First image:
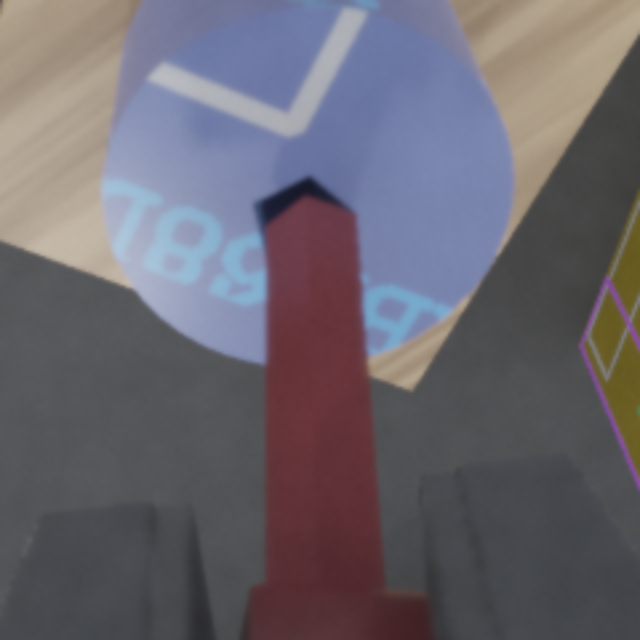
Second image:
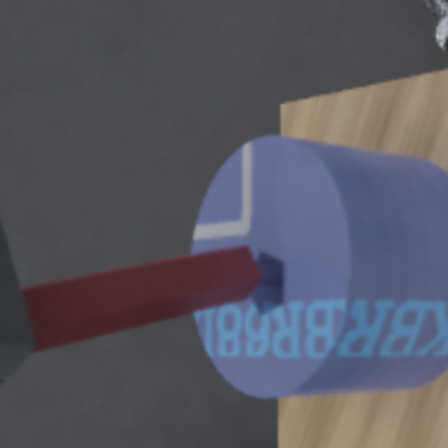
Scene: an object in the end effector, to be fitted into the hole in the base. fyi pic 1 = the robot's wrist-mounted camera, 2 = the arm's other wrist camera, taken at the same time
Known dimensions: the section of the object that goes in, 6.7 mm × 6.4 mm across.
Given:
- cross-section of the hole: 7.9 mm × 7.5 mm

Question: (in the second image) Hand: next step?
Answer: Swing the object's rear end 12° toward the top of the picture and 5° further from the camera, pivoting on its tip. Roll it 18° clockwise, as seen from its rear end. Move the object 0.0015 m toward the bottom of the picture. Then push it straight in.
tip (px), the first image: x=313, y=230
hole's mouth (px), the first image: x=302, y=222
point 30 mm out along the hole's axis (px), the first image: x=334, y=495
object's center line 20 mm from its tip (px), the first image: x=322, y=456
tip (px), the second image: x=241, y=270
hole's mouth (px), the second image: x=266, y=283
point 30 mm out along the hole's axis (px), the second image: x=7, y=274
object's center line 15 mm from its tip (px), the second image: x=127, y=295
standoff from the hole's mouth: 0.0035 m
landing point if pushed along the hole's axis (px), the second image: x=266, y=271
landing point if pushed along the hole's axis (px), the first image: x=310, y=207
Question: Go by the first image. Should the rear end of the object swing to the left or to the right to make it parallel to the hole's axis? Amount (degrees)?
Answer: 4° right
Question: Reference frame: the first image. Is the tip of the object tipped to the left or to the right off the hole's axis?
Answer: right
